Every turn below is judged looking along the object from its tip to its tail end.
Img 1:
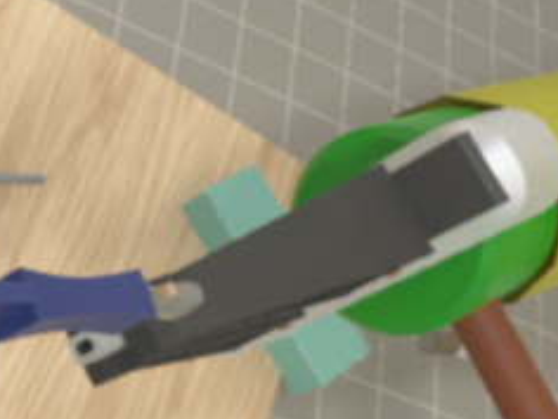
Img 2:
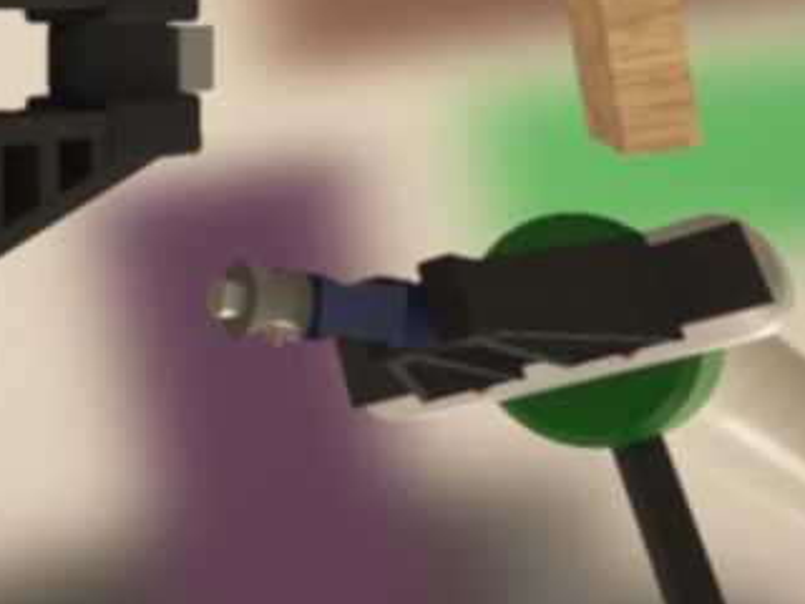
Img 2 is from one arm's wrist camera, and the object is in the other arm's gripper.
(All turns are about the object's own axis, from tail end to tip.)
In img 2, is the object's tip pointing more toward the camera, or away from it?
Toward

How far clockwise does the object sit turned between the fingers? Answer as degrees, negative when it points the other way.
22
